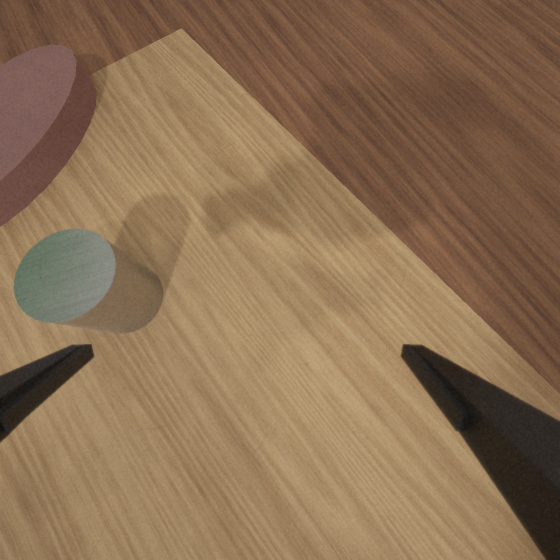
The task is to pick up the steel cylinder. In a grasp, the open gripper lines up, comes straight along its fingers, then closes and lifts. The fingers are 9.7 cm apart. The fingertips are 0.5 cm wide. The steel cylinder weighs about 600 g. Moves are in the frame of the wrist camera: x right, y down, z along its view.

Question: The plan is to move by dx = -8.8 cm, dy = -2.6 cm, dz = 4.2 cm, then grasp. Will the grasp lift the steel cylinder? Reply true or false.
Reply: true
